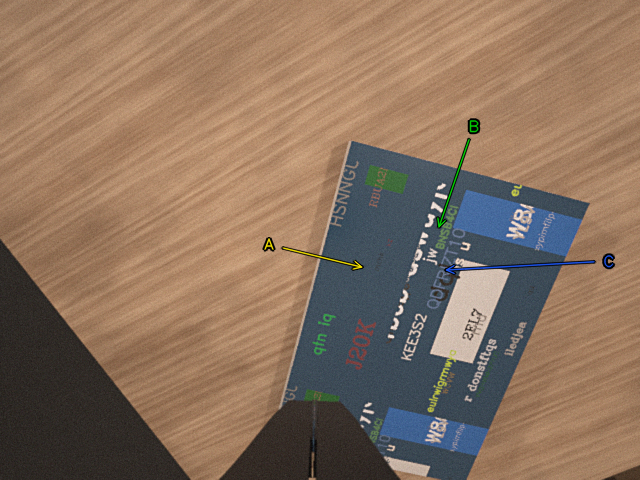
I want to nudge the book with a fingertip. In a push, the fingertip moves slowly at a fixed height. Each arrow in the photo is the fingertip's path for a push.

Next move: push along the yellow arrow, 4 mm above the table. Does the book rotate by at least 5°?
Yes.
